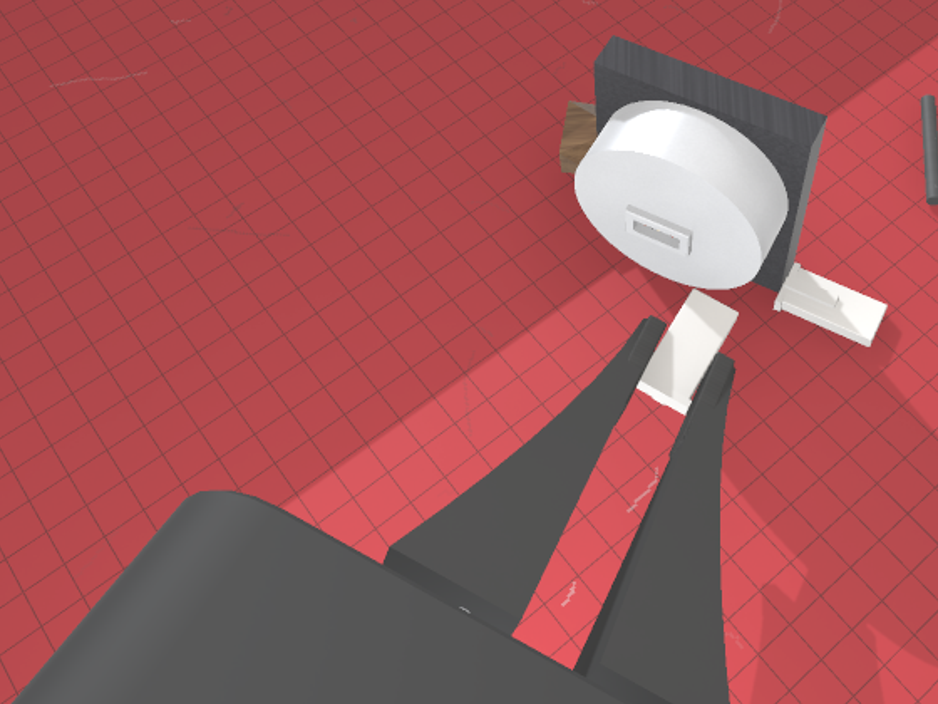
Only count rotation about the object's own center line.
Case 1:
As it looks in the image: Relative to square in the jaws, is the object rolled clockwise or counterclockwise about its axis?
counterclockwise

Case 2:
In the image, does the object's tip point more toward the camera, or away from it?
away

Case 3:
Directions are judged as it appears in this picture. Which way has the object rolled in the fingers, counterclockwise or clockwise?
counterclockwise

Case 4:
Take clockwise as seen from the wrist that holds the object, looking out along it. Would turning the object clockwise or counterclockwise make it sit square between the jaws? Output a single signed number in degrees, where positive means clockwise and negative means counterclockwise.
7
